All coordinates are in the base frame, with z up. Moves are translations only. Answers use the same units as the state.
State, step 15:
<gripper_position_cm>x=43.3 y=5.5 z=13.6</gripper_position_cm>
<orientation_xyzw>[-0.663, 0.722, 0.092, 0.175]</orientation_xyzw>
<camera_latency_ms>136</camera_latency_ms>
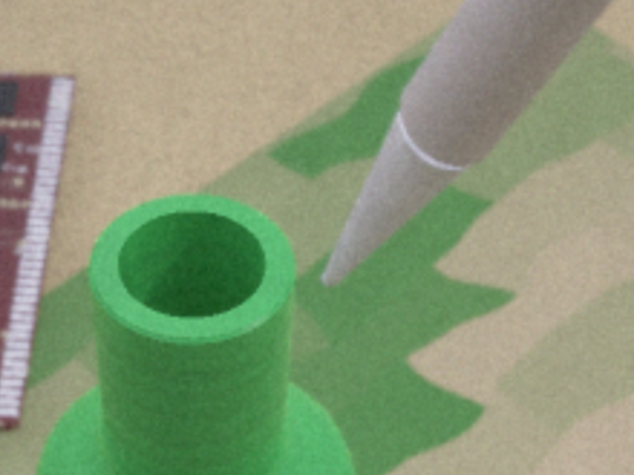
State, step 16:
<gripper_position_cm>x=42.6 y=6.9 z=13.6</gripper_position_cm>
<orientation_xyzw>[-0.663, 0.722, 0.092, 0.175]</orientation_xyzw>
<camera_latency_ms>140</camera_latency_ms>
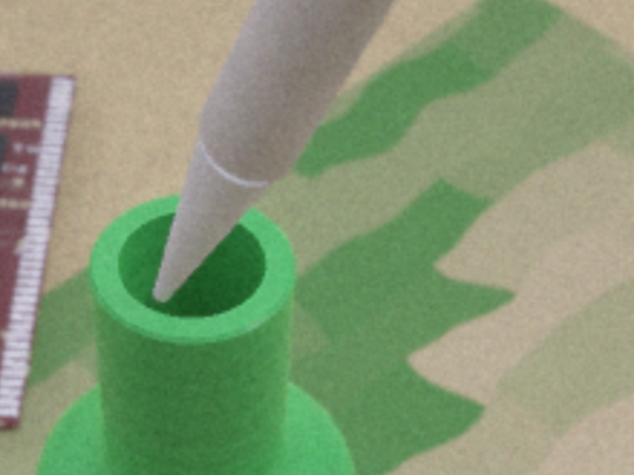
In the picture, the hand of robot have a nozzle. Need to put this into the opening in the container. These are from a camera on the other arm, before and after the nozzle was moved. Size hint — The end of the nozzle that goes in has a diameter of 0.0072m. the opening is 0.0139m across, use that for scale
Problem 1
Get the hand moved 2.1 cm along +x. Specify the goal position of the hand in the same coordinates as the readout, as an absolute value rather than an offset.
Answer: x=44.7 y=6.9 z=13.6
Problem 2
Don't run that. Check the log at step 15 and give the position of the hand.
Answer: x=43.3 y=5.5 z=13.6
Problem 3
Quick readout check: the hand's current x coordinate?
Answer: 42.6
